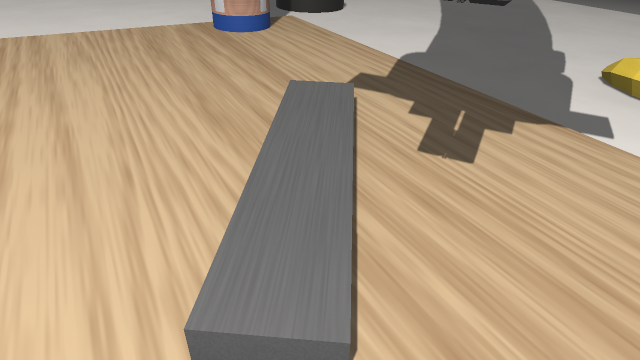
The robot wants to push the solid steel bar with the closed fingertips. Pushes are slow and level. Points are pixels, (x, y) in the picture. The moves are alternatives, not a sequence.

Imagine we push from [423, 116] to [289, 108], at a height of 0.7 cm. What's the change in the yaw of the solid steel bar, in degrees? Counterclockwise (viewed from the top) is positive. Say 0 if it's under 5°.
26

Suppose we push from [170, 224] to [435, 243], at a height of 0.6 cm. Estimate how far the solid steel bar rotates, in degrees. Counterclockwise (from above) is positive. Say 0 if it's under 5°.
42

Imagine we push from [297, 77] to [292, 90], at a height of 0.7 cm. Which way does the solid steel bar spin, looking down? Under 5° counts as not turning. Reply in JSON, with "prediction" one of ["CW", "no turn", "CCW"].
{"prediction": "no turn"}
